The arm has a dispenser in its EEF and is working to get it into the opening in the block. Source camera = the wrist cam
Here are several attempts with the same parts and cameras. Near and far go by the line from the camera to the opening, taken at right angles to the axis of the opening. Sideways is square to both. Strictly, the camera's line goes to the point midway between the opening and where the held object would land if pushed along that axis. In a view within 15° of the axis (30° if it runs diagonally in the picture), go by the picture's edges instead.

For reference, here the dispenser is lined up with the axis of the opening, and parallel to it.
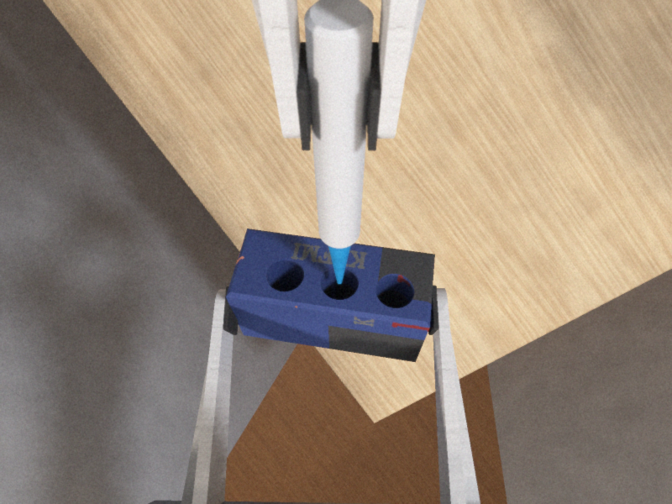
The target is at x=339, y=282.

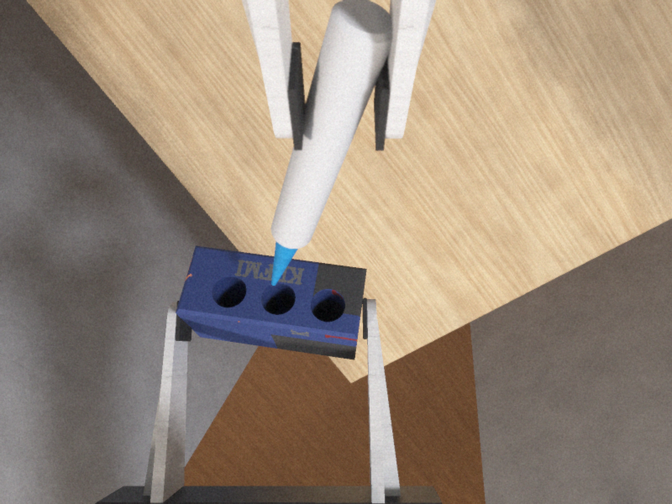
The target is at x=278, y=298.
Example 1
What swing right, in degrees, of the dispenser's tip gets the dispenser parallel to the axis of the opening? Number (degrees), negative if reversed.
18
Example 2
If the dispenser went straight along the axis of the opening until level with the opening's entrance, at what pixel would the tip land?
x=281, y=304

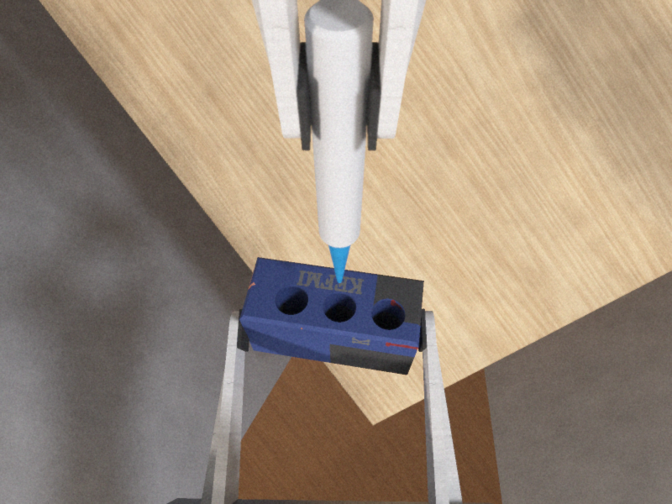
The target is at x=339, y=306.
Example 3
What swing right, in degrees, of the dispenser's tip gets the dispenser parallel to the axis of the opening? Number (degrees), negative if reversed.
0
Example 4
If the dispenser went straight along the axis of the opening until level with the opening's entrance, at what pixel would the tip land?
x=339, y=311

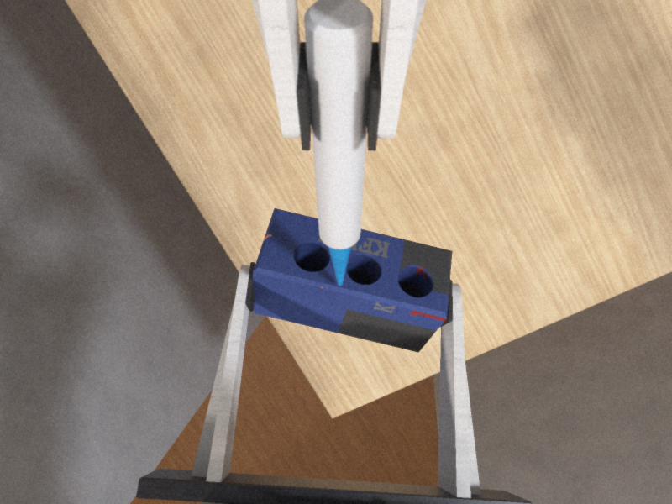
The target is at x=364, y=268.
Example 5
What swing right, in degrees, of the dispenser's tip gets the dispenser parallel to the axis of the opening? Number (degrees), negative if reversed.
-8
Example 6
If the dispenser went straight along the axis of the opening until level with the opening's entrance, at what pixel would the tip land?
x=339, y=287

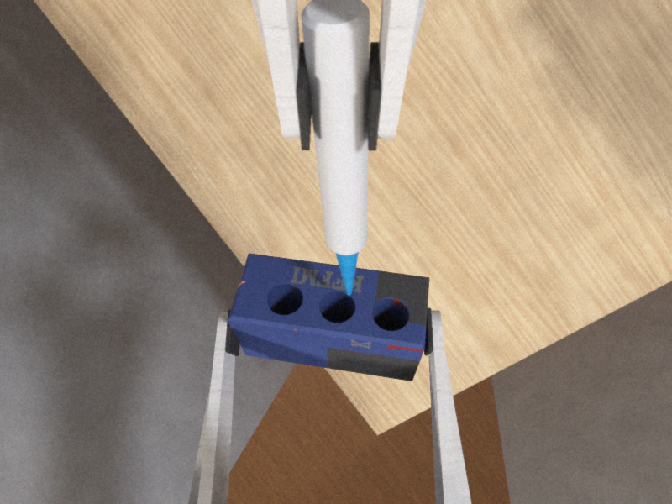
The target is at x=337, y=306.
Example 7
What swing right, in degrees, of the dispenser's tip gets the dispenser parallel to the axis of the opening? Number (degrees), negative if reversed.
-2
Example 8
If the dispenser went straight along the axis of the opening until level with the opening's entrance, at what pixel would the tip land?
x=349, y=306

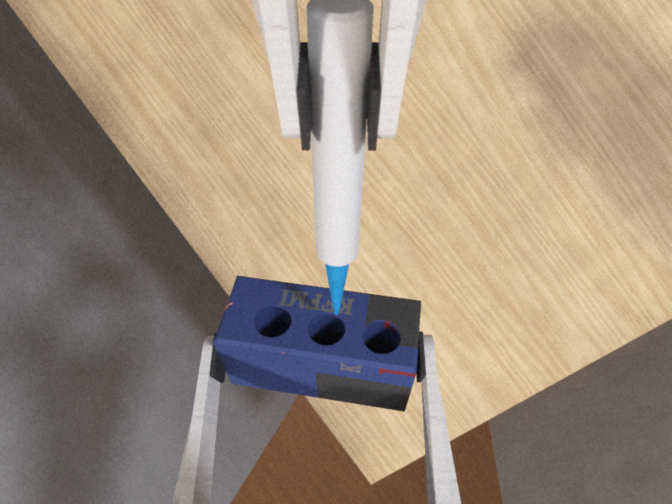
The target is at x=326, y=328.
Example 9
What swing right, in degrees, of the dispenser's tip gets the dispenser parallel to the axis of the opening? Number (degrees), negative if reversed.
1
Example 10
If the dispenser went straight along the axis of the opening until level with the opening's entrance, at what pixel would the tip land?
x=336, y=328

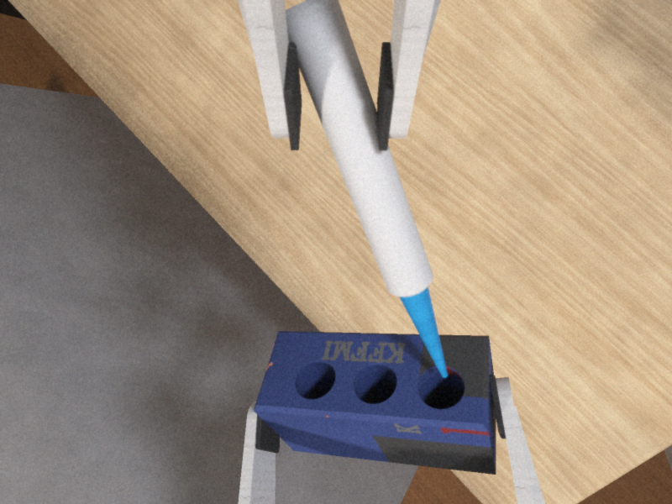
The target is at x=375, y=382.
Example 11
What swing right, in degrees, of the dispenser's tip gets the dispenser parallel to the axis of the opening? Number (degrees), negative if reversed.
0
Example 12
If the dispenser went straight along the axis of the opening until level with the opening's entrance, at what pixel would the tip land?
x=446, y=381

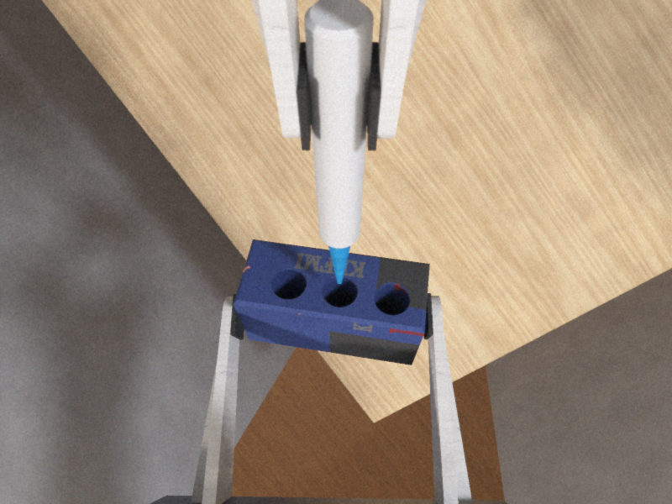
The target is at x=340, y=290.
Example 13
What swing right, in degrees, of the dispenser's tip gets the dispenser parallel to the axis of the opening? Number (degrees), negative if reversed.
0
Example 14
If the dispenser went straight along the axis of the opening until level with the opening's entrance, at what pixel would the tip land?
x=339, y=296
